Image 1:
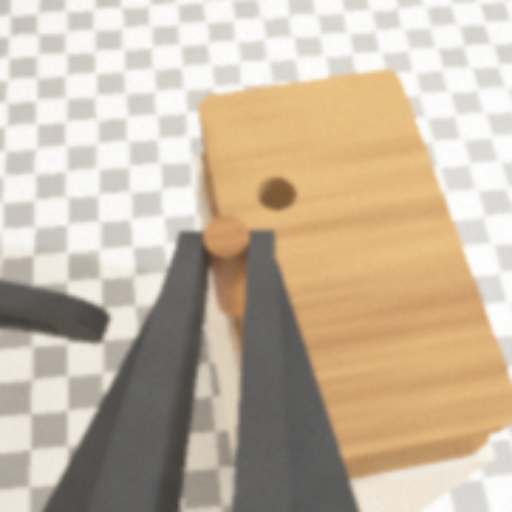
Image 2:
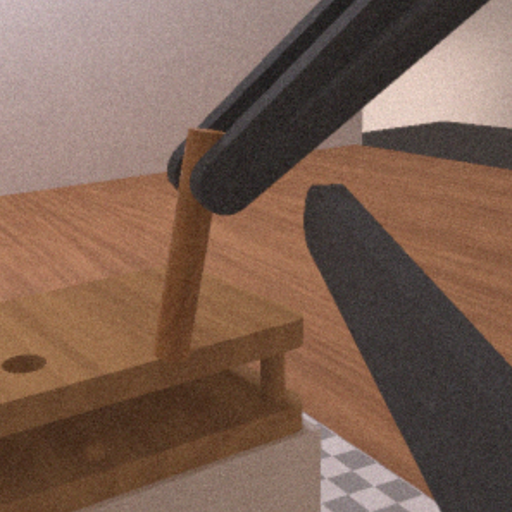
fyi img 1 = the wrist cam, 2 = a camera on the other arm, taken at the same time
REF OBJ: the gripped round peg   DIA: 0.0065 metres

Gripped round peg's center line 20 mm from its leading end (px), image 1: [230, 273]
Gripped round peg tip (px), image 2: [170, 355]
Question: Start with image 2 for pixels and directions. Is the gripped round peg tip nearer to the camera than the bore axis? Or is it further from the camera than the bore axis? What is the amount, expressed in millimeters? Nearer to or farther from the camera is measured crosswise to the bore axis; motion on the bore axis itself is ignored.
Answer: 2 mm nearer
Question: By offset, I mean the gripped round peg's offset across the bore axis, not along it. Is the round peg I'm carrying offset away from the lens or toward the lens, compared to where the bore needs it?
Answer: It's offset toward the lens.
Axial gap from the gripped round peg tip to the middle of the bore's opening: 1 mm
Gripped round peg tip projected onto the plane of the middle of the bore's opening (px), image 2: [170, 359]
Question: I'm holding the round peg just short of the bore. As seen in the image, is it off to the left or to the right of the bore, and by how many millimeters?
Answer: To the right, 27 mm
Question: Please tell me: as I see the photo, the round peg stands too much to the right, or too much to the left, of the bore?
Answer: Too much to the right
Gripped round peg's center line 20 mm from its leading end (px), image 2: [187, 249]
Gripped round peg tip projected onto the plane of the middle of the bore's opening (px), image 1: [233, 302]
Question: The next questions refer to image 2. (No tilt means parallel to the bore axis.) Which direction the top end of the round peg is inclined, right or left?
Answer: It is inclined to the right.
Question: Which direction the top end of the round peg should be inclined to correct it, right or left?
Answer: It should be inclined to the left.
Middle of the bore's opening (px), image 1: [276, 193]
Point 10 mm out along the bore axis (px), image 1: [279, 166]
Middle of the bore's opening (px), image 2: [23, 363]
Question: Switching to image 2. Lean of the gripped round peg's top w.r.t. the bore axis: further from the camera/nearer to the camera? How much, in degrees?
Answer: 1.9° further
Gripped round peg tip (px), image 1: [233, 300]
